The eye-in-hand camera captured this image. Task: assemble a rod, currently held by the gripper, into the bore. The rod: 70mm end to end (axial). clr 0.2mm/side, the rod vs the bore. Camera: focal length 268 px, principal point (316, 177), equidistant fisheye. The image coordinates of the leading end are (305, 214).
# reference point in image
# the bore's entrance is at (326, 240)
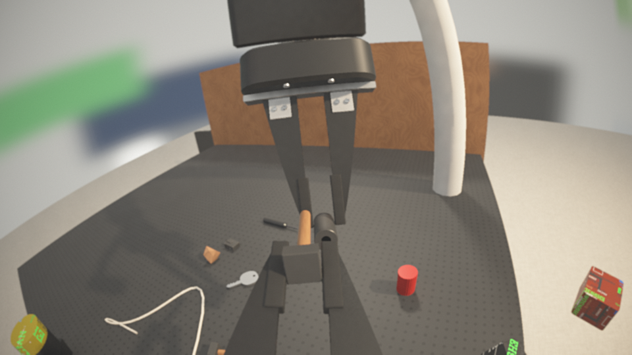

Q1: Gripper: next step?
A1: Move the rod 14 mm right and 21 mm farther from the camera. Then slide it straight in.
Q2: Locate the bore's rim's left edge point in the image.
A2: (321, 240)
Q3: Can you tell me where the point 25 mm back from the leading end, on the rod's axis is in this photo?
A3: (304, 229)
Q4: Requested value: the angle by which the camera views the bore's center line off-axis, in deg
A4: 26.4
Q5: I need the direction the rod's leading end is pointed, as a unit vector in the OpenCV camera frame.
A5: [-0.02, -0.22, 0.98]
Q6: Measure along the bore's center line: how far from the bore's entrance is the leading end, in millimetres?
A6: 2 mm
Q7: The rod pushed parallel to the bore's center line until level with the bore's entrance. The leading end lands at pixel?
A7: (305, 214)
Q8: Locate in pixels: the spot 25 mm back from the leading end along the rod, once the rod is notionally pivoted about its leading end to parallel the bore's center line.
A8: (304, 229)
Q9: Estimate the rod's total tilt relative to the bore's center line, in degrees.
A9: 0.0
